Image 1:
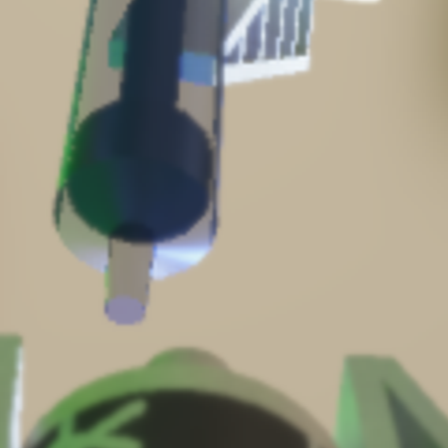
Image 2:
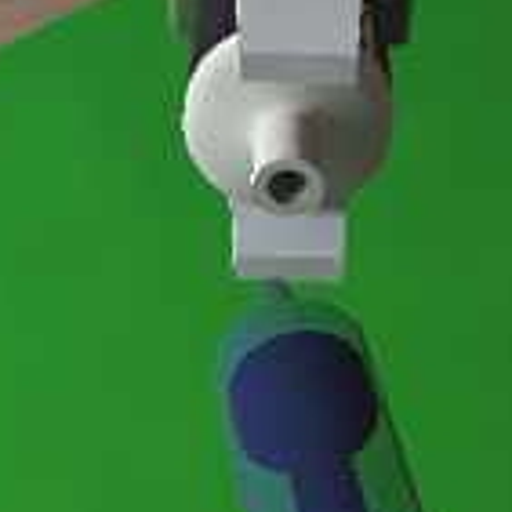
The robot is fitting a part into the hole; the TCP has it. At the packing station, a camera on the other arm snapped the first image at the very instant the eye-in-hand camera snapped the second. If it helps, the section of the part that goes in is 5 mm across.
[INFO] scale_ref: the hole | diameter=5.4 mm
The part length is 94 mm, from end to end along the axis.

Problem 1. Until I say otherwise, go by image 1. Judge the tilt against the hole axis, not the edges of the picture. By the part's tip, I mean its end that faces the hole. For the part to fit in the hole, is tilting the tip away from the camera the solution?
No
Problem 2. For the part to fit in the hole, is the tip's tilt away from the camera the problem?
Yes
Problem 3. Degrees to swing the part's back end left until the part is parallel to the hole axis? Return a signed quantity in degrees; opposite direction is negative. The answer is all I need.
0
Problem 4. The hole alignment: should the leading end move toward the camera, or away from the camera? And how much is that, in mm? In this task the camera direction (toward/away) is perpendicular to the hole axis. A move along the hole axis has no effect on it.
Toward, 1.5 mm
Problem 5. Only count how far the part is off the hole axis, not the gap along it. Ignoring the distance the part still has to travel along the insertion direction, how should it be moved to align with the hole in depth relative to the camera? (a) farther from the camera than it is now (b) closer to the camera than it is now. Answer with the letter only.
b
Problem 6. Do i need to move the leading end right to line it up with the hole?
Yes
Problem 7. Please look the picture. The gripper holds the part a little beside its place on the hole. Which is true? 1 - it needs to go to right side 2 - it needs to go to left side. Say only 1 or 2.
1
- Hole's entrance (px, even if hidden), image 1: [187, 387]
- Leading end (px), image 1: [125, 310]
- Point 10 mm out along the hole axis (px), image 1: [190, 318]
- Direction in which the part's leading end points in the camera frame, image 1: [-0.08, 0.53, -0.84]
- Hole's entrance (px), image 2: [288, 187]
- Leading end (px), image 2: [272, 289]
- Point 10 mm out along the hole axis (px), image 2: [287, 235]
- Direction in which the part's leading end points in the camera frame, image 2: [-0.19, -0.57, 0.80]
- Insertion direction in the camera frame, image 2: [-0.01, -0.58, 0.82]
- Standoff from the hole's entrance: 12.3 mm
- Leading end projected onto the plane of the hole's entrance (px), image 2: [274, 228]
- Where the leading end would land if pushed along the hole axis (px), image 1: [115, 394]
